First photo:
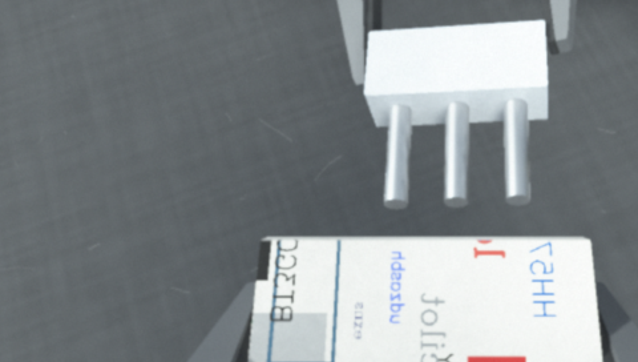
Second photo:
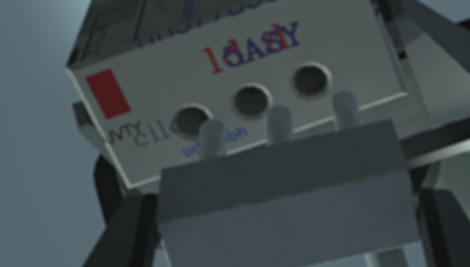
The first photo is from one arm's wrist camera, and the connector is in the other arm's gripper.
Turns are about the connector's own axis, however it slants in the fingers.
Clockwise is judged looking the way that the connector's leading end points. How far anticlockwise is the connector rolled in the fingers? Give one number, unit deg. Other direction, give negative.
+11

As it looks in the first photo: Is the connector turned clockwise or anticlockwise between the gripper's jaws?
Clockwise
